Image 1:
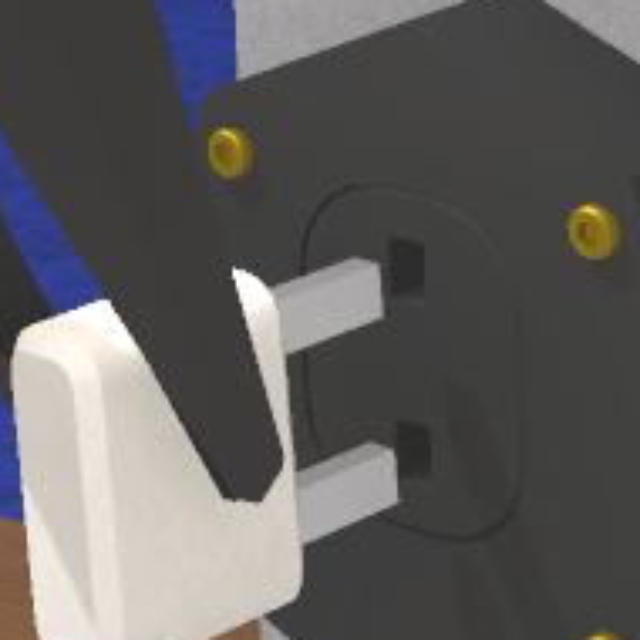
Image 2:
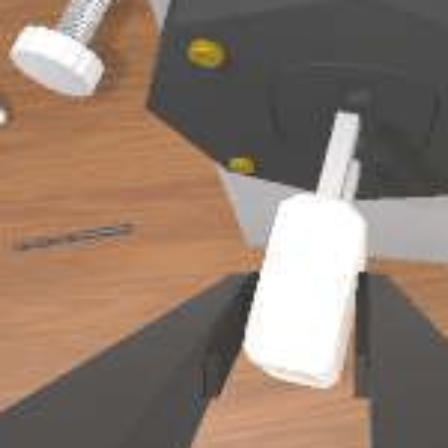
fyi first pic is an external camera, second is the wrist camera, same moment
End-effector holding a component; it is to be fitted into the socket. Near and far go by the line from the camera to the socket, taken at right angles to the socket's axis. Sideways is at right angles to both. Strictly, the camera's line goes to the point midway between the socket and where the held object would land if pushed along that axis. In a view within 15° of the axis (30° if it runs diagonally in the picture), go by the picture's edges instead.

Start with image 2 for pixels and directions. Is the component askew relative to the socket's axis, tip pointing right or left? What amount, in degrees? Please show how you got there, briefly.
Tip at [350, 143]
30 mm back along its center line: [314, 286]
If it were straight, that would be at [336, 288]
The difference has a component of 21.6 px left
At about 5.36 px/mm, that's 21.6 / 5.36 = 4.0 mm
Its rear end leans asin(4.0 / 30) = 8° that way, so its tip points right
Answer: right, 8°
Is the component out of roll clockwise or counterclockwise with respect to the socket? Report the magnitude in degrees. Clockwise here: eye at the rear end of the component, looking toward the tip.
counterclockwise, 2°
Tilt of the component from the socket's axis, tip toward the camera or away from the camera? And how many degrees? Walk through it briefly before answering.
If it were straight, the component would be seen about 65° from end-on
It's seen about 67° from end-on
Its rear end leans 67 - 65 = 2° away from the camera, so its tip points toward the camera
Answer: toward, 2°
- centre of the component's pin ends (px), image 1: [379, 378]
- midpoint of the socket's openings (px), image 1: [410, 362]
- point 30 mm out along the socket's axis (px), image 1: [237, 444]
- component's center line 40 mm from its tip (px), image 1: [104, 489]
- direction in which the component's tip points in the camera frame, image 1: [0.74, -0.13, 0.66]
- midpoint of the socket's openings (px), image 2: [353, 118]
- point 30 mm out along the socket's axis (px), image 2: [339, 260]
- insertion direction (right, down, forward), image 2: [0.08, -0.93, 0.36]
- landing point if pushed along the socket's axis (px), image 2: [353, 119]
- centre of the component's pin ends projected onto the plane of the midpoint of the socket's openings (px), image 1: [409, 364]
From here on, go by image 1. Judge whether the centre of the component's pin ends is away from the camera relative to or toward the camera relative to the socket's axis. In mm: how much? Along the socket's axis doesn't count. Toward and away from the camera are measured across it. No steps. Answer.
away, 0.2 mm
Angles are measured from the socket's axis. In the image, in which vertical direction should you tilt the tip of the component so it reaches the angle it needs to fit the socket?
Up
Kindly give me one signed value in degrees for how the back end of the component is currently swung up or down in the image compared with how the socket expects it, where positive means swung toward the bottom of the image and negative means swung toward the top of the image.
-3°
